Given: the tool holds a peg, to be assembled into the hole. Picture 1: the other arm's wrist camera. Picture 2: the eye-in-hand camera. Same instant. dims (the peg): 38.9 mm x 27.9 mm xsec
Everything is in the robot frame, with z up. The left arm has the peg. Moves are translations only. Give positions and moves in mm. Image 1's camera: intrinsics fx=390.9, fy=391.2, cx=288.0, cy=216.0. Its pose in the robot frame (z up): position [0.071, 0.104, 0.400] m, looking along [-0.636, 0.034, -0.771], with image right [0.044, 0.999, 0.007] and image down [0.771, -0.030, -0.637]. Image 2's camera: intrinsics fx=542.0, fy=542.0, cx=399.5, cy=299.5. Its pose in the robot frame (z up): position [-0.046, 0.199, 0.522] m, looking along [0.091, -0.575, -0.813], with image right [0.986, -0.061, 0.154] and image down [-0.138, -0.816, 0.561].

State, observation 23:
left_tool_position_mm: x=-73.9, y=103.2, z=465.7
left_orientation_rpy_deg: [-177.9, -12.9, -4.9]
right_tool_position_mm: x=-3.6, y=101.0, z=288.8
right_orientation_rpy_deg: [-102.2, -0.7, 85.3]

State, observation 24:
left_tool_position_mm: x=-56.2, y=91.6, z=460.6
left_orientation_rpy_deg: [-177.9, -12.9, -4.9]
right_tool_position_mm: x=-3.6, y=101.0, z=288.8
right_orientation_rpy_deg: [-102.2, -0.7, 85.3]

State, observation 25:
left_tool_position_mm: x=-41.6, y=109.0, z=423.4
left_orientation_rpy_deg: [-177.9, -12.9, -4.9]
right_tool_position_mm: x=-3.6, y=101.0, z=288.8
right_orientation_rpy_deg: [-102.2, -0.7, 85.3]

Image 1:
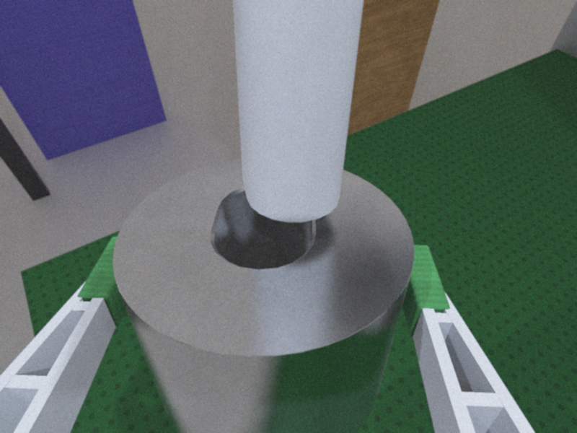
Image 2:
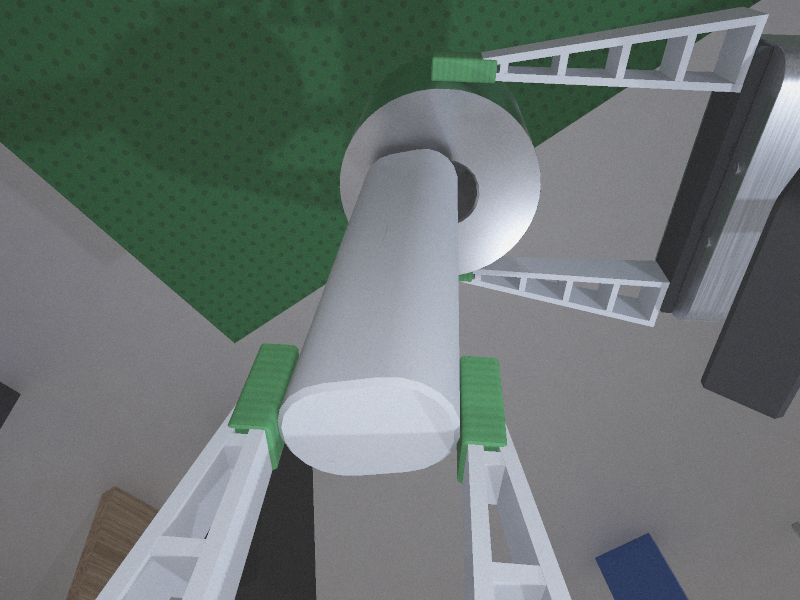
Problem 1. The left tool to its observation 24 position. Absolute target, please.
x=-56.2, y=91.6, z=460.6

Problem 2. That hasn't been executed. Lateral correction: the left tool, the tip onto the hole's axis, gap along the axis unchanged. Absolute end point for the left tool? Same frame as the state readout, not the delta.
x=-34.0, y=101.2, z=425.2

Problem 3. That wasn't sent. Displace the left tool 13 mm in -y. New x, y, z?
x=-41.6, y=96.0, z=423.4
